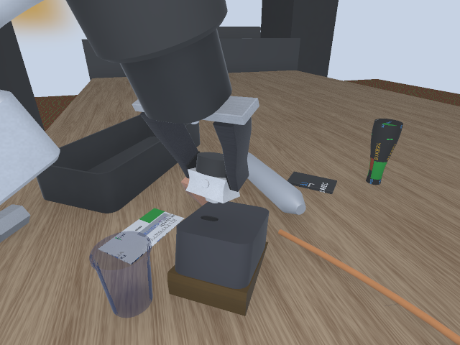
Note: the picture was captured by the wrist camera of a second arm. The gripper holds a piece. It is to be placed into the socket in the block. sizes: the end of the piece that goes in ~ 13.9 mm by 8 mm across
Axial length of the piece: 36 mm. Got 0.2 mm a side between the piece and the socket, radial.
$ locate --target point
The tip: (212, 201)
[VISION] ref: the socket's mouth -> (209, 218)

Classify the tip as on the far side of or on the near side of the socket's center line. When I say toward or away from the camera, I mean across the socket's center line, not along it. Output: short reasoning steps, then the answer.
Tip at (212, 201), socket at (209, 218)
Gap along the axis ≈ 19.7 mm
Pushed straight in, it lands at (210, 224)
Its miss has a component of 6.4 px to the near side
Scale that way ≈ 0.48 px/mm
Offset = 6.4 / 0.48 = 13.3 mm
Final answer: near side

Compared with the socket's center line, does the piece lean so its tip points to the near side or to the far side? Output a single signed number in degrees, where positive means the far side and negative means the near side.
2
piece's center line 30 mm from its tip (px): (216, 163)
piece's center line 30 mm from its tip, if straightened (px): (214, 163)
